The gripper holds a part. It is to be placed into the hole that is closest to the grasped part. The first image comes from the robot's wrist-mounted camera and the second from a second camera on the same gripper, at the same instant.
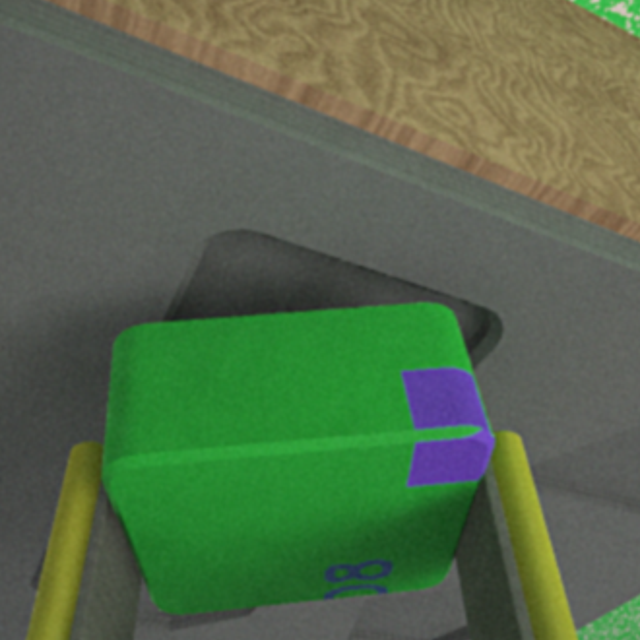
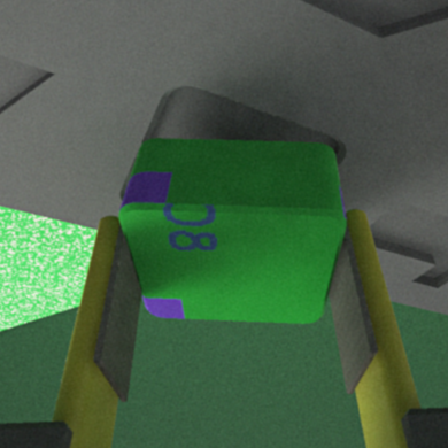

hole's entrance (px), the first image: (304, 377)
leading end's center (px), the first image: (289, 409)
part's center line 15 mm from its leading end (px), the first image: (299, 500)
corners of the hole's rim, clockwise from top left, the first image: (218, 228), (507, 323), (362, 478), (122, 426)
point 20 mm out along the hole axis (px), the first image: (310, 488)
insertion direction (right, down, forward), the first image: [-0.05, -0.72, 0.69]
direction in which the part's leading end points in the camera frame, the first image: [-0.11, -0.75, 0.66]
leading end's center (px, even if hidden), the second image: (237, 203)
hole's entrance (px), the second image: (227, 176)
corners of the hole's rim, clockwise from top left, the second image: (174, 83), (348, 147), (264, 241), (121, 203)
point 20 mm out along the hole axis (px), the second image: (226, 241)
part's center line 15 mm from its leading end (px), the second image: (234, 253)
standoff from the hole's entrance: 7.5 mm
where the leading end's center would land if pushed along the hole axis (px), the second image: (237, 181)
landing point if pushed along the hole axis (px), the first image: (287, 371)
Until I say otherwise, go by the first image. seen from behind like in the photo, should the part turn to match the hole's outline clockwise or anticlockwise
clockwise
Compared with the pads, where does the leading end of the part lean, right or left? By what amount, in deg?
4 degrees left
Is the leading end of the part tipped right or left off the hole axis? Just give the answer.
left
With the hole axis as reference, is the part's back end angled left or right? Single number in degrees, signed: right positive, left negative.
3
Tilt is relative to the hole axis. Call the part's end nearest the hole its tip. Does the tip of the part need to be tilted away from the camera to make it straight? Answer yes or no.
yes
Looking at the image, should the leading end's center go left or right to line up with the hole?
right
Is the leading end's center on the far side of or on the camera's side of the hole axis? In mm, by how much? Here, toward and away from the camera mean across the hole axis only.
1.8 mm to the camera's side
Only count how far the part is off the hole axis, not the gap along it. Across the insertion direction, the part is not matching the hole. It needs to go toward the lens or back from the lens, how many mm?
Back from the lens, 1.8 mm.
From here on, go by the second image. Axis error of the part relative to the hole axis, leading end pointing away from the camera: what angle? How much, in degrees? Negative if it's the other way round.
2
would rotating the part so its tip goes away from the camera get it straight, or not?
no
